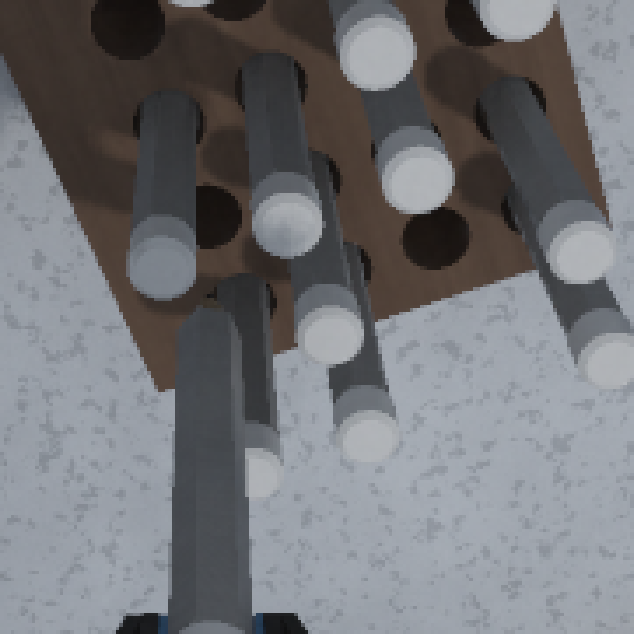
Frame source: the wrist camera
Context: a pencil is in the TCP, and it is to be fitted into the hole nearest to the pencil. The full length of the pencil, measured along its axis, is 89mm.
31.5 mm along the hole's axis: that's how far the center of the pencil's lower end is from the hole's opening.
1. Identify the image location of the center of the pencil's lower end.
(208, 296)

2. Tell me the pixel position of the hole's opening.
(207, 217)

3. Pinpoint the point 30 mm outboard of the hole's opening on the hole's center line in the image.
(208, 298)

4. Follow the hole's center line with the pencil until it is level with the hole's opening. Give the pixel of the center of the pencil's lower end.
(207, 211)

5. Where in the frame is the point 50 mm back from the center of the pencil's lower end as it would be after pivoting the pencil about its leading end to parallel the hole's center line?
(211, 486)

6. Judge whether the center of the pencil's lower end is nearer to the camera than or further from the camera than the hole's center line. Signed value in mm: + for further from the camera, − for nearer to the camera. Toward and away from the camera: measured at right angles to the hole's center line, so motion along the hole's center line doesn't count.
-1

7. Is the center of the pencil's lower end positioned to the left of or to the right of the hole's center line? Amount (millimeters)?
0 mm

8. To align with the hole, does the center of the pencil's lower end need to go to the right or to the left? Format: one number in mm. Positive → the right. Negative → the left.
0

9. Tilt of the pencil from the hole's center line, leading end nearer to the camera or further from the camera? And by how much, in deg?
0°

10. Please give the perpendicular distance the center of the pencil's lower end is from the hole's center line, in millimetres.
1 mm

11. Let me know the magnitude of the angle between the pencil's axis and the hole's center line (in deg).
0°
